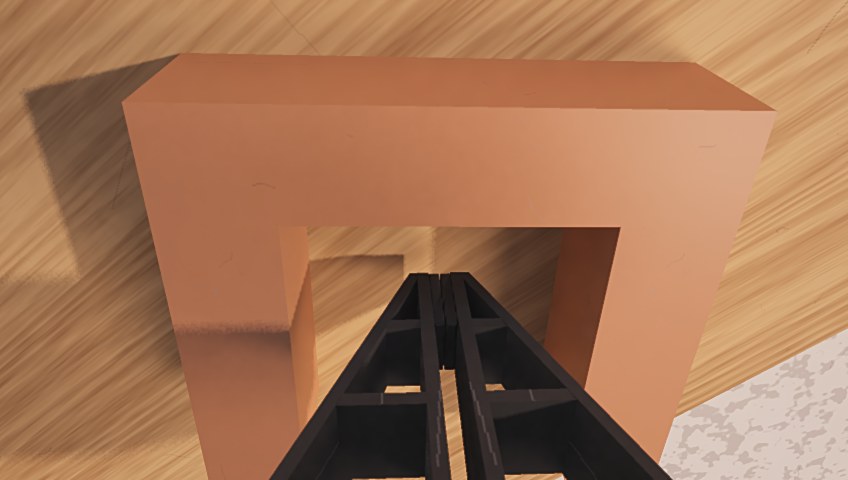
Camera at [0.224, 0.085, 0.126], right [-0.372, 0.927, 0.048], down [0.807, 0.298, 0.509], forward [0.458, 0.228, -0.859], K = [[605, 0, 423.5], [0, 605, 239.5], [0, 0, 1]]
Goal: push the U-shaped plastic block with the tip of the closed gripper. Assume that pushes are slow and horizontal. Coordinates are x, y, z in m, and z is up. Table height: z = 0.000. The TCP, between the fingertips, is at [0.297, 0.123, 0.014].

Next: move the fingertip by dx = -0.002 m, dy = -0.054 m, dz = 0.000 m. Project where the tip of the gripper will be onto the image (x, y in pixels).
[201, 215]

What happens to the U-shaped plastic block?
It slides, and turns clockwise by about 5° (seen from above).

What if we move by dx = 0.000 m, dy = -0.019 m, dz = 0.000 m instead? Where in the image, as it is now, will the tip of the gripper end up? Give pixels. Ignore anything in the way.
[361, 272]

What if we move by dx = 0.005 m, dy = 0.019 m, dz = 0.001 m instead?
[506, 336]
